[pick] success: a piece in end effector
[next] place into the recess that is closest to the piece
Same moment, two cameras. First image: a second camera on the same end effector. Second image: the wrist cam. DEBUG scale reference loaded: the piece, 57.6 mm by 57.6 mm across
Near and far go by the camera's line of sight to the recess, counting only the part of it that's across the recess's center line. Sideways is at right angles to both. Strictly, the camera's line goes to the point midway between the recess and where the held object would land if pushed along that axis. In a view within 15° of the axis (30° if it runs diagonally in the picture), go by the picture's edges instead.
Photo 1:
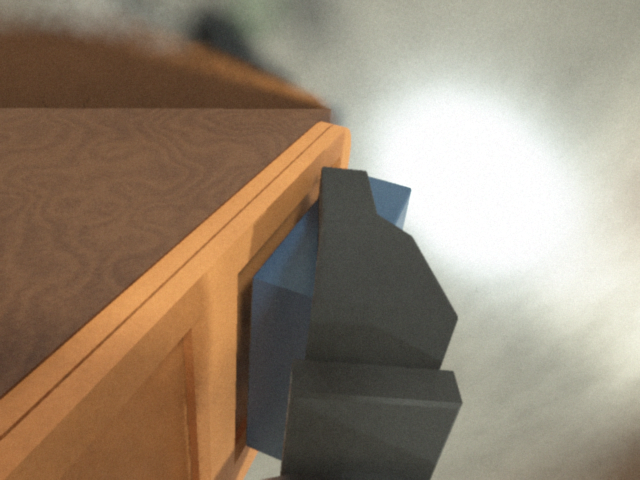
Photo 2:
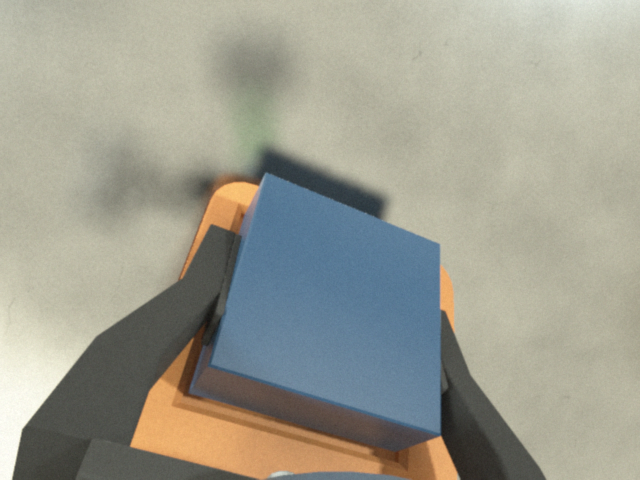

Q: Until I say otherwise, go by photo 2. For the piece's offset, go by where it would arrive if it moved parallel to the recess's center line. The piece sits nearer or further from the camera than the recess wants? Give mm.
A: Nearer, 1 mm.
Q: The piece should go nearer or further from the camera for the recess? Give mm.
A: Further, 1 mm.
